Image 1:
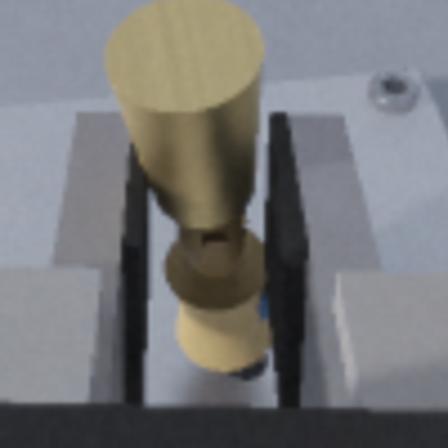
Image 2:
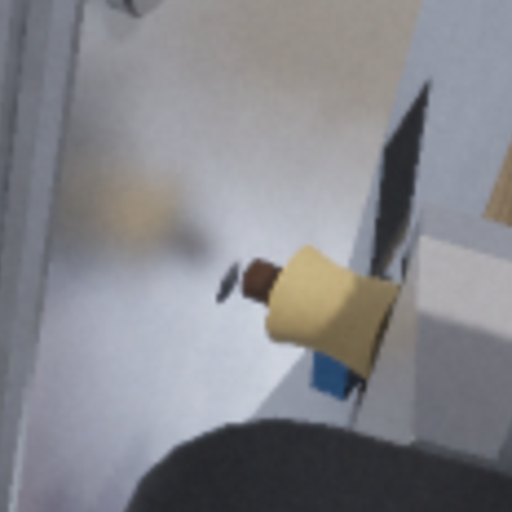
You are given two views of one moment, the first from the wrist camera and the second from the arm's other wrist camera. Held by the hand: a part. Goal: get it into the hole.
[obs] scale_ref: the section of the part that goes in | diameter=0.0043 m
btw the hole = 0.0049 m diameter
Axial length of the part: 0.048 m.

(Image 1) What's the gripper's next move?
Tilt the part's tail end 6.2° right and 6.8° to the far side, pivoting on its tip. Move the part 1.8 mm right. Then push it straight in.
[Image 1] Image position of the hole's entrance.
[245, 360]
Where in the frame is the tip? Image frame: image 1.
[229, 350]
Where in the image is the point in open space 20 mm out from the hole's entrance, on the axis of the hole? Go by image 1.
[254, 240]
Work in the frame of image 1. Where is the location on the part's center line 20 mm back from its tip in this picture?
[213, 246]
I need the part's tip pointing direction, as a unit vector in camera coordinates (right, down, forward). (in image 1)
[0.13, 0.68, 0.72]
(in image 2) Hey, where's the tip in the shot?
[250, 277]
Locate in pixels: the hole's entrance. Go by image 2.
[229, 282]
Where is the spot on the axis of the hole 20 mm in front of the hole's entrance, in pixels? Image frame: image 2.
[400, 363]
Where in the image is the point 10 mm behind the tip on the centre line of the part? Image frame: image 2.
[334, 311]
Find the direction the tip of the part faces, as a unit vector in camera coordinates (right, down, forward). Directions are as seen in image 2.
[-0.88, -0.32, 0.34]
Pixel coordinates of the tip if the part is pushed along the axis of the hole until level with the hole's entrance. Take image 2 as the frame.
[232, 268]
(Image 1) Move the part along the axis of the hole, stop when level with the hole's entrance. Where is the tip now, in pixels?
[229, 362]
